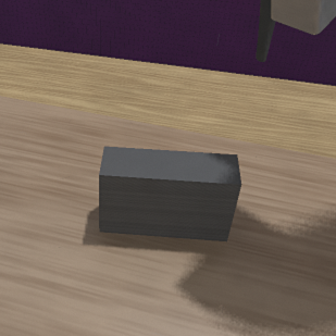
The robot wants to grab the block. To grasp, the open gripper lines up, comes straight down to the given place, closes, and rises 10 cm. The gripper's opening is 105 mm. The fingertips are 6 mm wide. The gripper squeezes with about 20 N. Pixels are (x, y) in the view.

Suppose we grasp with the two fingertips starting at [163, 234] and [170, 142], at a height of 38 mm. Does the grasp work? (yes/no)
yes
